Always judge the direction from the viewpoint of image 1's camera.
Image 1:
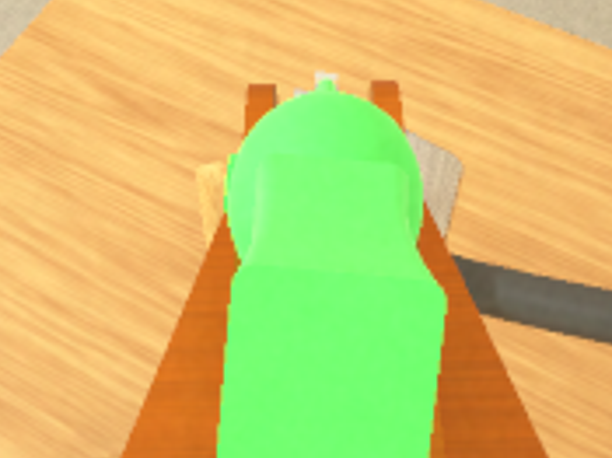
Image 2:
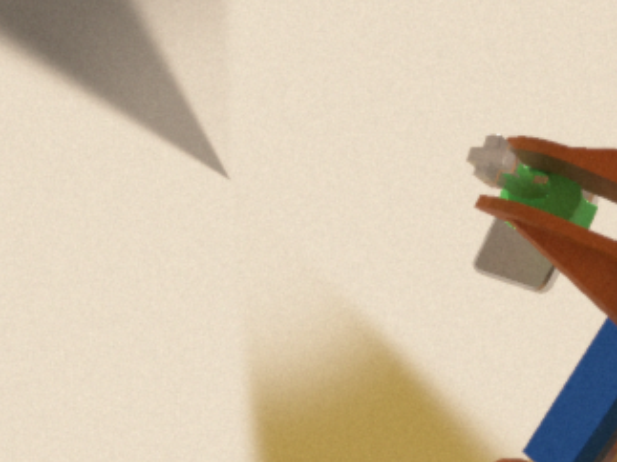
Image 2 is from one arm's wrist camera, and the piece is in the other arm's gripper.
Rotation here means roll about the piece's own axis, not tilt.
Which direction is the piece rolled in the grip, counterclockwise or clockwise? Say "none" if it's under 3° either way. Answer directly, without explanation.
clockwise
